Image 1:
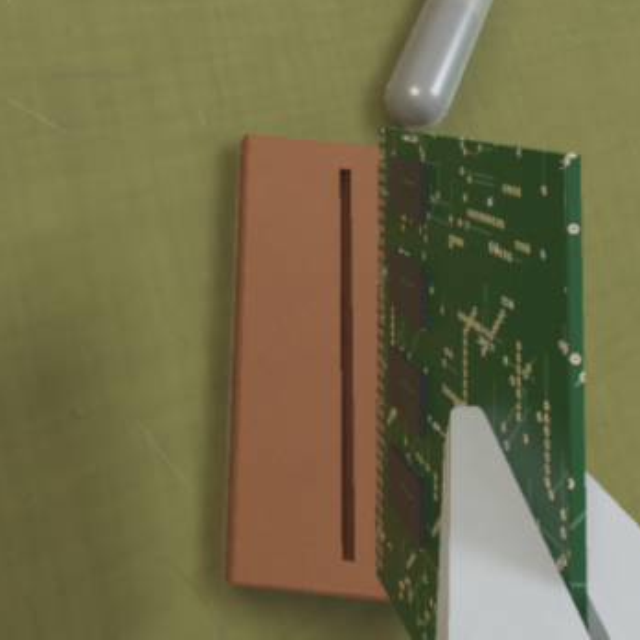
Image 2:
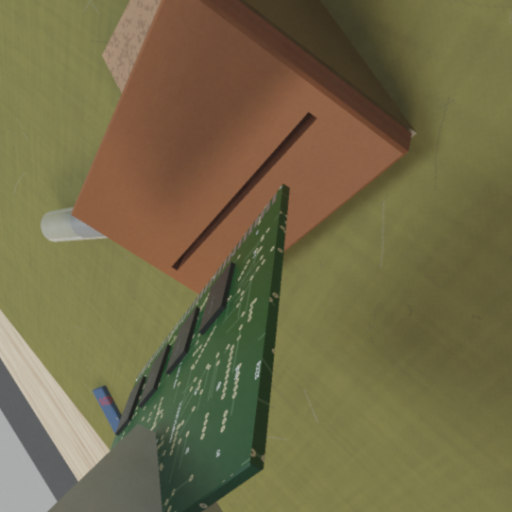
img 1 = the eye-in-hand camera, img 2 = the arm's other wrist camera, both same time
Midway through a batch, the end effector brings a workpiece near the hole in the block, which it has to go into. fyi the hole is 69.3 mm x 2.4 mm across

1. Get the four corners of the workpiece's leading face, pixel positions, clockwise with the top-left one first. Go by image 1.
[378, 134], [388, 134], [385, 563], [374, 562]
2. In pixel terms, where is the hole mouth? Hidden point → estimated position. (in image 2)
[227, 209]
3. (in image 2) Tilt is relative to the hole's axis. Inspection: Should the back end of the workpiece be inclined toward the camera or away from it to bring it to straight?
The back end should be inclined 17° away from the camera.
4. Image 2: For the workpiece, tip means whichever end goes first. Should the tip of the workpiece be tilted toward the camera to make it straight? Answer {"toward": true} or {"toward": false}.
{"toward": true}
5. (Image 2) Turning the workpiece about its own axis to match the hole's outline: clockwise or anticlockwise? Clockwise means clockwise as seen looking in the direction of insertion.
clockwise
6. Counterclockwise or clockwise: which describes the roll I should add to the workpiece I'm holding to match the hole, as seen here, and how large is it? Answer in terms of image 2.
Clockwise, 3°.
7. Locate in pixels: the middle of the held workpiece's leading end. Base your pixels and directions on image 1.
[381, 343]
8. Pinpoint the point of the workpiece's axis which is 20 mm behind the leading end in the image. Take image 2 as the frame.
[182, 356]
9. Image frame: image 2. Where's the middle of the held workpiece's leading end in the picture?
[198, 299]
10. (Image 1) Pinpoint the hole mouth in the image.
[346, 350]
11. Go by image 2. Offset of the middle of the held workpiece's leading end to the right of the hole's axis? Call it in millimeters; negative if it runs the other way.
2.4
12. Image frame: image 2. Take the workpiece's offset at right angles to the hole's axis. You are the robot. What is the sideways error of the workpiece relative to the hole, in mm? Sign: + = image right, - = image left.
+2.4 mm
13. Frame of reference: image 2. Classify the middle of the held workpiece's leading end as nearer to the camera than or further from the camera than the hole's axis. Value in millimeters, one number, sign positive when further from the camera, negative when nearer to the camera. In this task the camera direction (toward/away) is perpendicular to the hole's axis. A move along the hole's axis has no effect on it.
0.2
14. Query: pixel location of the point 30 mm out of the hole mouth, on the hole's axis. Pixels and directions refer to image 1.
[394, 342]
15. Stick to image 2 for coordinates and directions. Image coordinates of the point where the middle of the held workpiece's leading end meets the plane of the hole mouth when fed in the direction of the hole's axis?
[235, 213]
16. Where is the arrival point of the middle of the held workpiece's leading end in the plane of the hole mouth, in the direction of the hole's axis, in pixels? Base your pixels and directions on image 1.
[334, 351]
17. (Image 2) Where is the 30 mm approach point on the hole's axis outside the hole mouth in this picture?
[191, 291]
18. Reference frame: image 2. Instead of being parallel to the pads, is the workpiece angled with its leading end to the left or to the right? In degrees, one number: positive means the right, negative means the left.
1
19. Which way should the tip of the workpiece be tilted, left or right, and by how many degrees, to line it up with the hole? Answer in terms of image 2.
Right, 4 degrees
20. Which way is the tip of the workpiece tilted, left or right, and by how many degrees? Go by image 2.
Left, 4 degrees
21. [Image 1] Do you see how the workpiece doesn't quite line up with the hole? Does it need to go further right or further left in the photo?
It needs to go further right.
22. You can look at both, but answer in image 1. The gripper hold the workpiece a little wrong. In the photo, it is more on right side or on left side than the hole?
Left side
